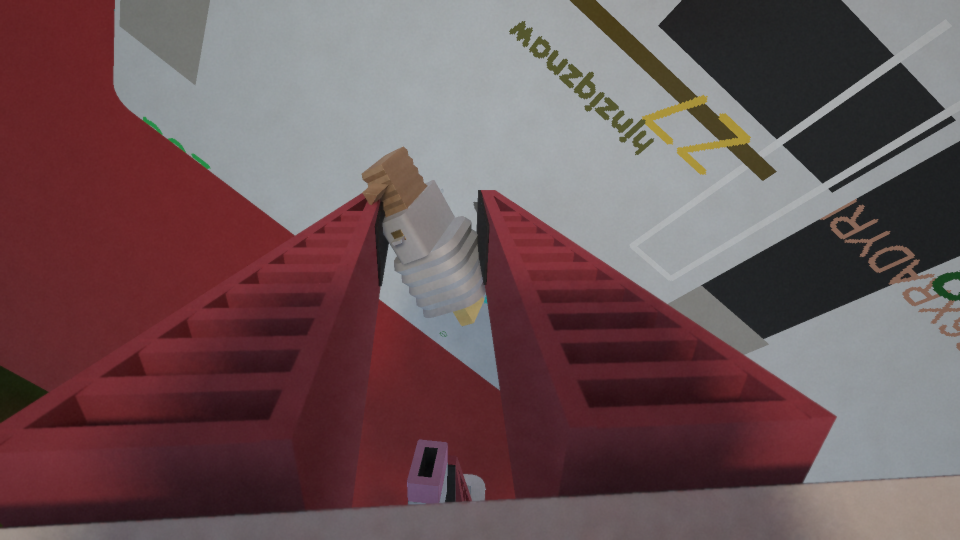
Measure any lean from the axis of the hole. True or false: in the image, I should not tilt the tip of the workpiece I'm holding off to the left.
False
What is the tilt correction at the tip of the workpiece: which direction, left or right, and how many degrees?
Left, 29.0°
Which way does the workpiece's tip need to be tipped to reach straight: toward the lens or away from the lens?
Away from the lens, by 6.4°.
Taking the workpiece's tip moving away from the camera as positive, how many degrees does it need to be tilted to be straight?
6.4°
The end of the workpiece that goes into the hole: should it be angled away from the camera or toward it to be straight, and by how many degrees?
Away from the camera, 6.4°
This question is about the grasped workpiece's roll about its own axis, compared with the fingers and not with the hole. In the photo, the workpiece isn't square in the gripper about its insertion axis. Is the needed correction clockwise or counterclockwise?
Counterclockwise
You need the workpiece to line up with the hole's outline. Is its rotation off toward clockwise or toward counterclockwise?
It's off toward clockwise.
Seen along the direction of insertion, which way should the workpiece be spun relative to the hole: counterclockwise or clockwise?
It should be spun counterclockwise.
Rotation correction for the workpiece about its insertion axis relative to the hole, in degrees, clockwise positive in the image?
-10.1
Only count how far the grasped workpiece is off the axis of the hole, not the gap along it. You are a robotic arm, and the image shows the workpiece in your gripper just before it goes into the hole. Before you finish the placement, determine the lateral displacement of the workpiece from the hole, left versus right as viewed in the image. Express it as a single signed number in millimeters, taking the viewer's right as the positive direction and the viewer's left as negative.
+13.3 mm
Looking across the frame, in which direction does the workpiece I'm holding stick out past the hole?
To the right.
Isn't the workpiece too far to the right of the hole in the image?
Yes
